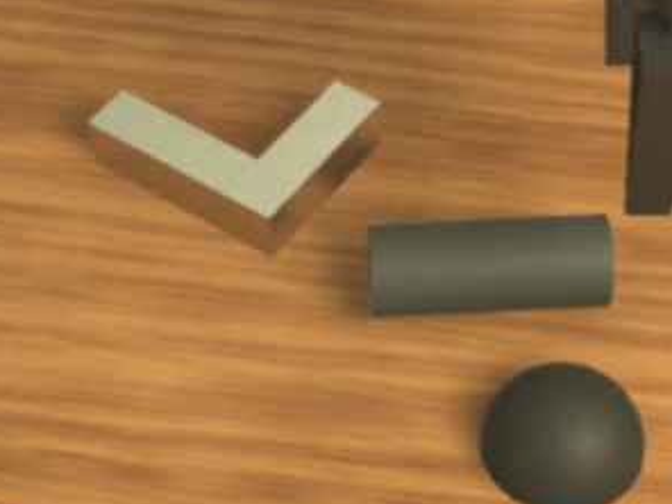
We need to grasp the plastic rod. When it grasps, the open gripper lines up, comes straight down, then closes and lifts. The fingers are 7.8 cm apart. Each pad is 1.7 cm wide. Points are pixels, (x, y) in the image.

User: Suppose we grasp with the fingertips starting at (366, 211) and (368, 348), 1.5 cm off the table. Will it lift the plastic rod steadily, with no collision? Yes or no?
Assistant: Yes
